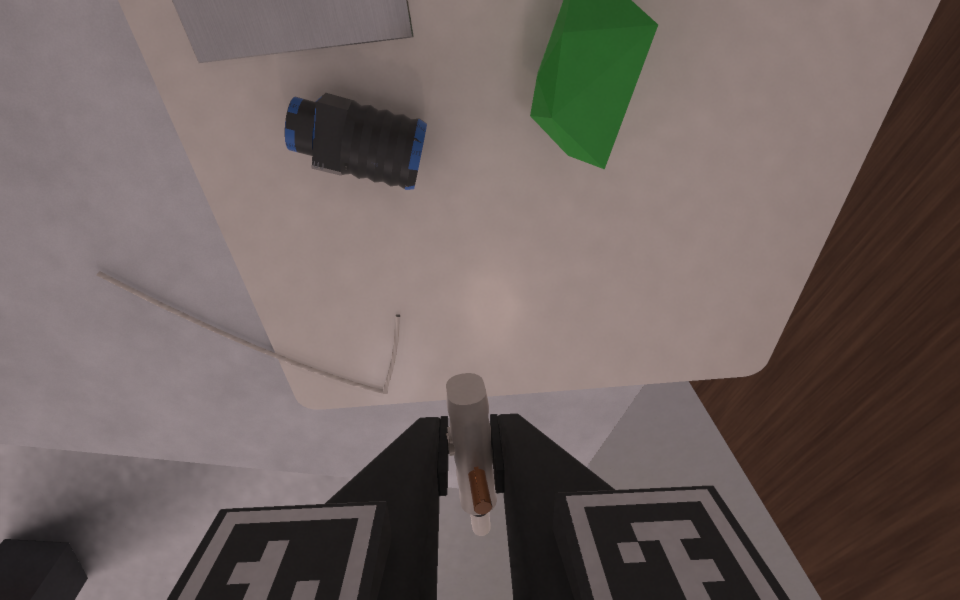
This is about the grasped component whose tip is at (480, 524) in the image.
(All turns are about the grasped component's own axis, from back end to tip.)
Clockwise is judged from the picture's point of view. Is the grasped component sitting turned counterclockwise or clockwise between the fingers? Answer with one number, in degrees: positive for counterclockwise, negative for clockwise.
6
